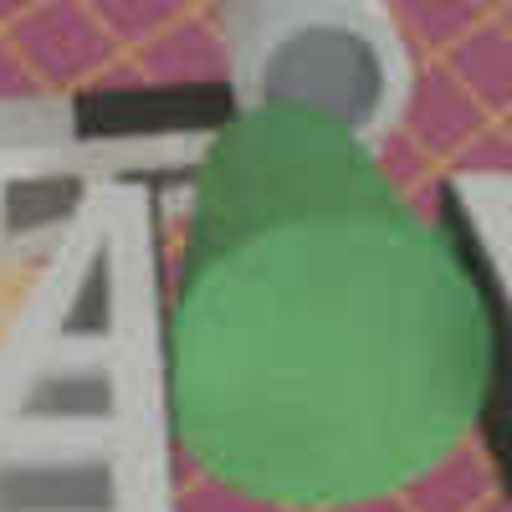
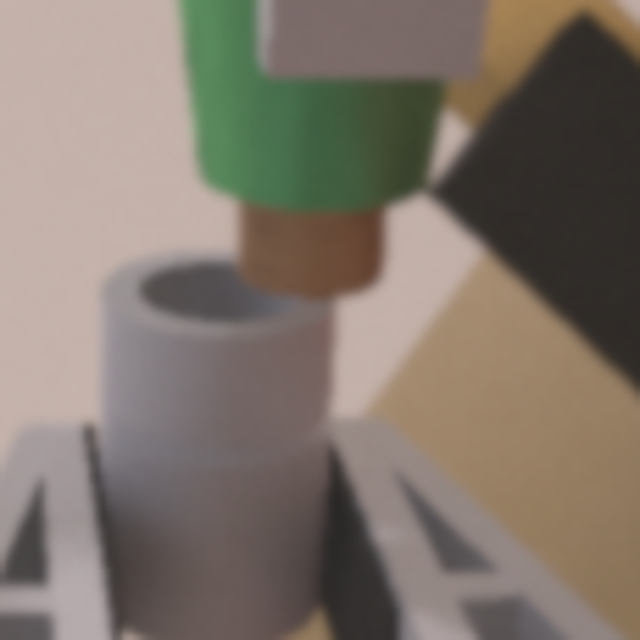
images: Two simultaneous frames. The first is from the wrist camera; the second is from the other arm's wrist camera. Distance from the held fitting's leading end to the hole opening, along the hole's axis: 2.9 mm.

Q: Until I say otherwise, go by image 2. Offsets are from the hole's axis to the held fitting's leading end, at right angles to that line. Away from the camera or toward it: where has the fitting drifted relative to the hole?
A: Toward it

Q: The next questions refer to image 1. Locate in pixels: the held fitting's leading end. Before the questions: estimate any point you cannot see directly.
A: (275, 153)

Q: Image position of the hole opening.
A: (323, 83)

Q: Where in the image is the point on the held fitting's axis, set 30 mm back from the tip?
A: (315, 313)

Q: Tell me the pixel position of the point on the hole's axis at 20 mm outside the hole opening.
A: (354, 173)

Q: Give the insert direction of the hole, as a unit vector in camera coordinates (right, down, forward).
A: [-0.01, -0.35, 0.94]

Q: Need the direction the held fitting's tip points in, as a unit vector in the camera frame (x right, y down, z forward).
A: [-0.01, -0.35, 0.94]

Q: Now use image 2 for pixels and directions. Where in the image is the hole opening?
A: (219, 290)

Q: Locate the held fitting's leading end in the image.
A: (309, 273)

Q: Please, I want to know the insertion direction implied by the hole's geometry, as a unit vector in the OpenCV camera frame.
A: [0.02, 0.92, 0.39]

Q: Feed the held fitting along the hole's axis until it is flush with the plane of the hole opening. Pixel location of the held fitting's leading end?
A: (307, 316)

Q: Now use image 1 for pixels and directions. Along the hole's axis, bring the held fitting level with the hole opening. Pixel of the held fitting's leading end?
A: (272, 140)
